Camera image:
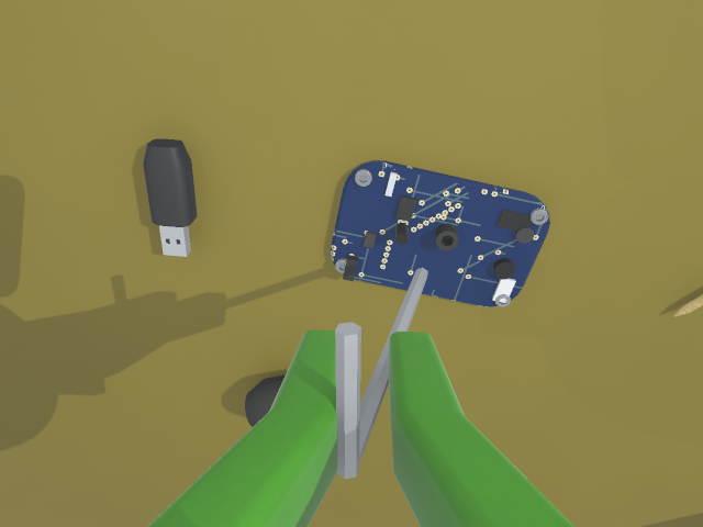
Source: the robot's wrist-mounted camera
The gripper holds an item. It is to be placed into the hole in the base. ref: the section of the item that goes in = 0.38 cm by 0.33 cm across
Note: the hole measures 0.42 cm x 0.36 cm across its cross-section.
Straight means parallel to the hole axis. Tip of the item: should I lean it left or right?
Left.
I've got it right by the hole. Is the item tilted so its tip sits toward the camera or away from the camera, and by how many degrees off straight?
Tip away from the camera, 7.7°
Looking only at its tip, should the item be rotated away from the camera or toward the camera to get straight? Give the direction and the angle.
Toward the camera, 7.7°
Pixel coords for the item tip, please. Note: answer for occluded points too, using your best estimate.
[422, 272]
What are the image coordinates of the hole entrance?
[447, 240]
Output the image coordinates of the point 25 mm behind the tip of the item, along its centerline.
[404, 316]
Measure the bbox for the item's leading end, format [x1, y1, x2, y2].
[416, 267, 427, 278]
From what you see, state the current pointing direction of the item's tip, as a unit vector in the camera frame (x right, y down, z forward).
[0.29, -0.41, 0.87]
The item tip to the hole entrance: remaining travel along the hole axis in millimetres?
19.8 mm
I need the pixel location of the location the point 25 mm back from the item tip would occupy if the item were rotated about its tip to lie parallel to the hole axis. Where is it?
[427, 326]
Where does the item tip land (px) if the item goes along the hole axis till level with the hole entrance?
[418, 240]
